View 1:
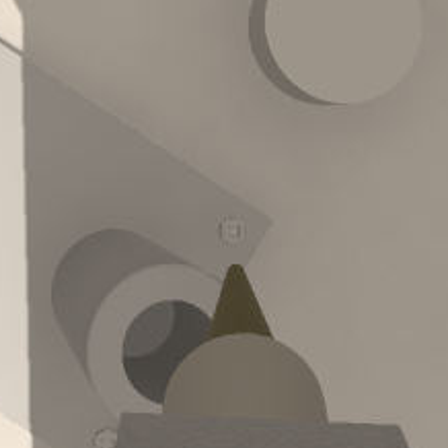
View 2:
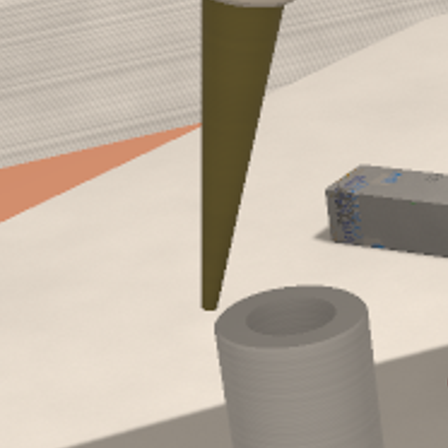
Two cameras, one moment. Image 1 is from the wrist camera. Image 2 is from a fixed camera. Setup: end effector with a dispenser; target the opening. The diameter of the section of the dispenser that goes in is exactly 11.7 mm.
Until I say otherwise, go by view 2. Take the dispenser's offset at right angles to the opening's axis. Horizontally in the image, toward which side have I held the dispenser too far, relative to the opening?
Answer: The left.
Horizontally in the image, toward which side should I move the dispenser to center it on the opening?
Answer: The right.
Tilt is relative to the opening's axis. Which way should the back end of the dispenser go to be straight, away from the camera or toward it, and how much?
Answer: Away from the camera, 5.7 degrees.
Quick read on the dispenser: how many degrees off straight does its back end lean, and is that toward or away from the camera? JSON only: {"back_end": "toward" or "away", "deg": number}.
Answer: {"back_end": "toward", "deg": 5.7}
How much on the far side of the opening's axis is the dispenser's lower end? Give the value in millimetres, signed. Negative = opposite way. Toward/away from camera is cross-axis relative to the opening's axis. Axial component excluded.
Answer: 6.2
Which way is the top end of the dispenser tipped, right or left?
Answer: It's tipped right.
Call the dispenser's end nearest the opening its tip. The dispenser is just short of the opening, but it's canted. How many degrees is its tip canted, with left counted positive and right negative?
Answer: +13.0°
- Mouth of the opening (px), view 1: (172, 352)
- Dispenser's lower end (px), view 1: (235, 272)
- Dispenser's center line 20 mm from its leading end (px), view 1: (238, 320)
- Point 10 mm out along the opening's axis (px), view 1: (181, 362)
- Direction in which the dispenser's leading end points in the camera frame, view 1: [0.02, 0.00, 1.00]
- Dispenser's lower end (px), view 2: (209, 307)
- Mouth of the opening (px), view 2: (290, 316)
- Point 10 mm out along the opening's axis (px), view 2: (282, 252)
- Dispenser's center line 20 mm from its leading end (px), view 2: (222, 184)
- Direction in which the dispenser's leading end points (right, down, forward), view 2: [-0.16, 0.86, 0.48]
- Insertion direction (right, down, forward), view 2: [0.08, 0.90, 0.43]
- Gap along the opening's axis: 0.4 mm
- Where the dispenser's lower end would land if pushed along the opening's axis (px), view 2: (209, 309)
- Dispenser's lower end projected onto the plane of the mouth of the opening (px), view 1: (235, 272)
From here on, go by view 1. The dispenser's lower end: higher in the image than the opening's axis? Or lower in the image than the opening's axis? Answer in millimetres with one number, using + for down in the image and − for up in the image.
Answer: -10.0
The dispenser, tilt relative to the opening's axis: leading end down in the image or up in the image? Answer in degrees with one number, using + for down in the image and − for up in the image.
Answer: -11.6
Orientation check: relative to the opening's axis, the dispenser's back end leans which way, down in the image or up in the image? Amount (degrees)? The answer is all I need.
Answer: 11.6 deg down
